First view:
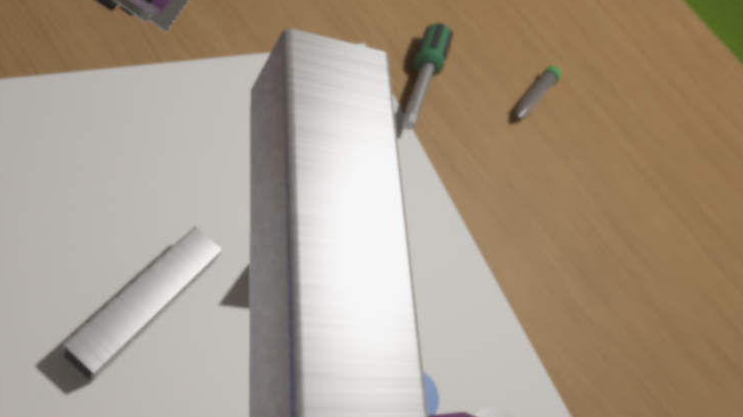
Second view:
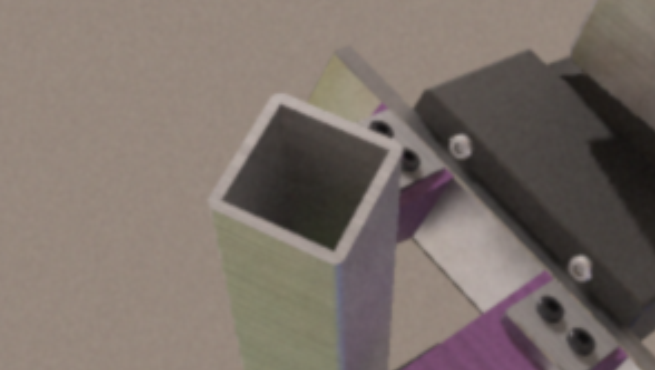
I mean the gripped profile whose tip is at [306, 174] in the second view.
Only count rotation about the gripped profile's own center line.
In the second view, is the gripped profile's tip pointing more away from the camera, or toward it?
toward
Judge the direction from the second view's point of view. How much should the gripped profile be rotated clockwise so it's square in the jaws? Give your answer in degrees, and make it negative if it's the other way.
23
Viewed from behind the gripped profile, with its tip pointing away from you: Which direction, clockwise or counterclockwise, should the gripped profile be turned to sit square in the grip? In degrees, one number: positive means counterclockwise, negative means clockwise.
23
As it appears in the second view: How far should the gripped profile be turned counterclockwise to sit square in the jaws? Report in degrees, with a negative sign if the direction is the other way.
-23
